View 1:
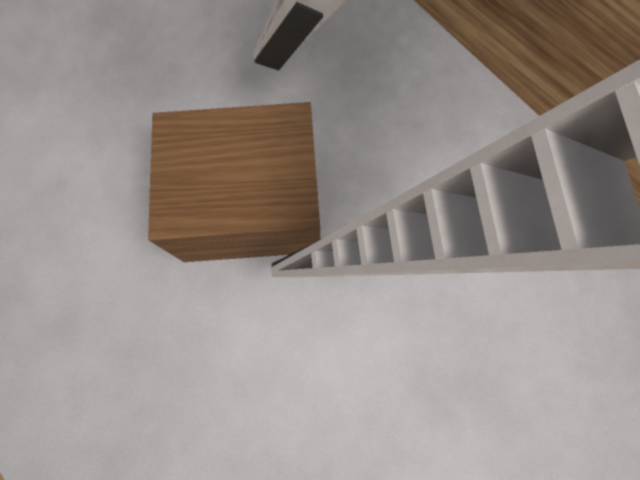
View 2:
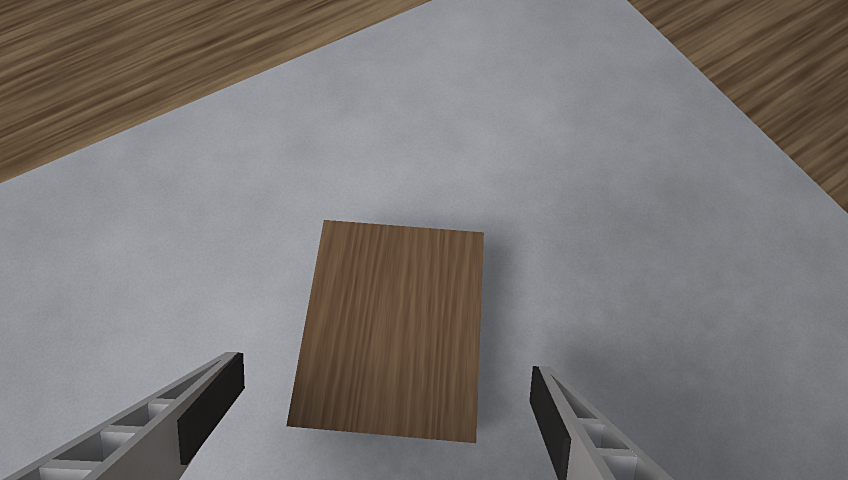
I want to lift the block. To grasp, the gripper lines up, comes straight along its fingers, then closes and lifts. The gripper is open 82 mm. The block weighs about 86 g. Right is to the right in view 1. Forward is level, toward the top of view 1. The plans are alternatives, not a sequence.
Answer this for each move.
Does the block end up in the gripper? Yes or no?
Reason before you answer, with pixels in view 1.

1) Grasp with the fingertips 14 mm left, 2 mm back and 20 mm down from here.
Open fingertips: [241, 100] and [254, 277]
Their height above the table: 25 mm
Way in: clear.
The fingers overlap it by 24 mm from their tips.
Width at the pads: 54 mm
Once gripped, the pads press on it head-on.
Weight: about 86 g
Center of mass: [242, 187]
The pads can hold that.
Answer: Yes

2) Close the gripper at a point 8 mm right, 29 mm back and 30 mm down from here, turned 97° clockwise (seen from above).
Open fingertips: [205, 249] and [394, 251]
Their height above the table: 16 mm
Way in: a finger hits the block at [185, 246].
Answer: No

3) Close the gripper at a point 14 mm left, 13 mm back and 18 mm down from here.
Open fingertips: [239, 120] and [252, 306]
Their height above the table: 27 mm
Way in: clear.
The fingers overlap it by 21 mm from their tips.
Width at the pads: 54 mm
Once gripped, the pads press on it head-on.
Weight: about 86 g
Center of mass: [242, 187]
The pads can hold that.
Answer: Yes

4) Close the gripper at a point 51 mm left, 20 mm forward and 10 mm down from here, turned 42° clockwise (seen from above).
Open fingertips: [89, 201] and [219, 58]
Their height above the table: 36 mm
Way in: clear.
The fingers overlap it by 11 mm from their tips.
They meet a corner or a slope.
That's too steep for friction to hold.
Answer: No

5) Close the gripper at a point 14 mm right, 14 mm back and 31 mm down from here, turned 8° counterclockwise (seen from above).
Open fingertips: [292, 137] and [337, 308]
Their height above the table: 15 mm
Way in: a finger hits the block at [301, 115].
Answer: No
